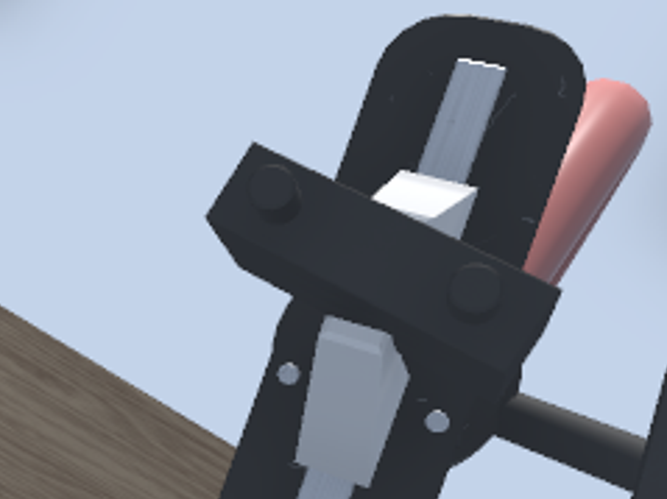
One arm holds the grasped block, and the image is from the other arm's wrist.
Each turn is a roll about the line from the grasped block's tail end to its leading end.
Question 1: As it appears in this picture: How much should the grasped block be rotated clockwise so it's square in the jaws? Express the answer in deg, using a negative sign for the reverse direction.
-12

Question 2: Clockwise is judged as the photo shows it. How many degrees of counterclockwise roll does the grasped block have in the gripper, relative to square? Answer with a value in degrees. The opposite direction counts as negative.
-12

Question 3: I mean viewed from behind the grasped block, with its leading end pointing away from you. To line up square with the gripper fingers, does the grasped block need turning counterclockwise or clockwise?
clockwise
